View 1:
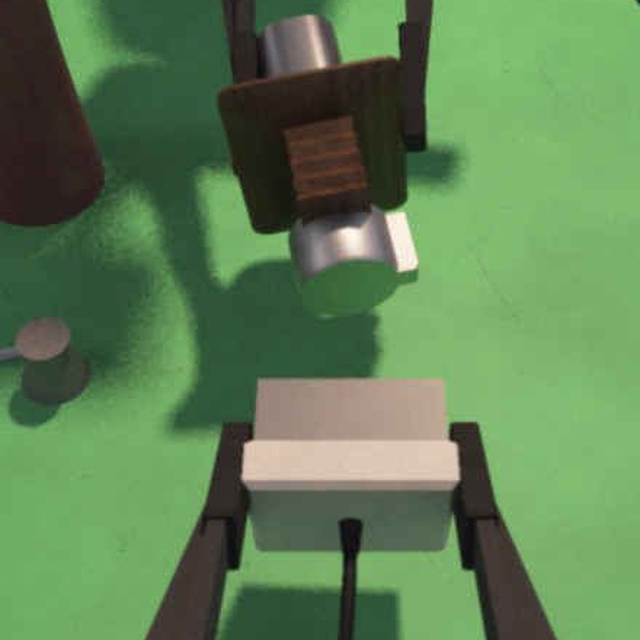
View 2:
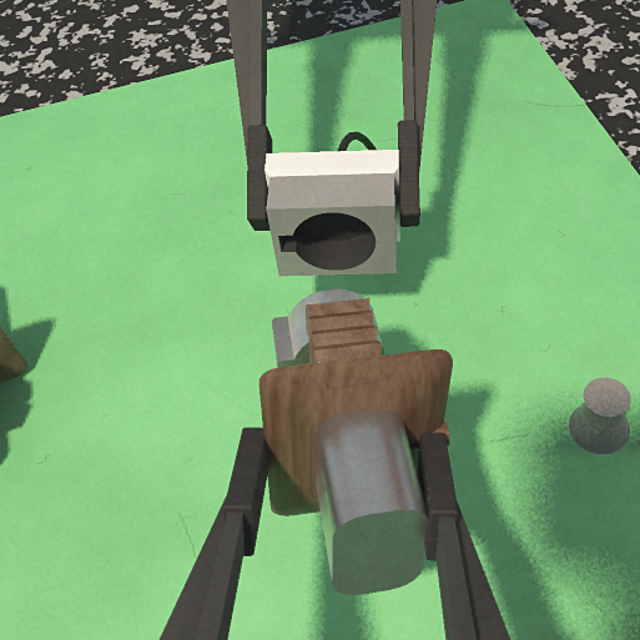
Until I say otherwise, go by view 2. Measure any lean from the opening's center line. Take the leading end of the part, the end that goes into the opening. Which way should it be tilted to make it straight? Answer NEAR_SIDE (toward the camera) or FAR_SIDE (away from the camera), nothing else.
NEAR_SIDE
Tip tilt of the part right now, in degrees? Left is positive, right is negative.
+10°
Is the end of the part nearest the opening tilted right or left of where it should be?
left
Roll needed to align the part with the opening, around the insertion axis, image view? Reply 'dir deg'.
ccw 5
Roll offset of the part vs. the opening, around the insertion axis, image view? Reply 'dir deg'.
cw 5
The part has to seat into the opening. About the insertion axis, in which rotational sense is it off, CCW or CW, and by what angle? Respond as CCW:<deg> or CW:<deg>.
CW:5
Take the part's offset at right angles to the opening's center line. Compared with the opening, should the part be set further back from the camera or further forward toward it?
Further back
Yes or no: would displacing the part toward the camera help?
No
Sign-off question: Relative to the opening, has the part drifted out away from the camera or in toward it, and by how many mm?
In toward the camera, 2.6 mm
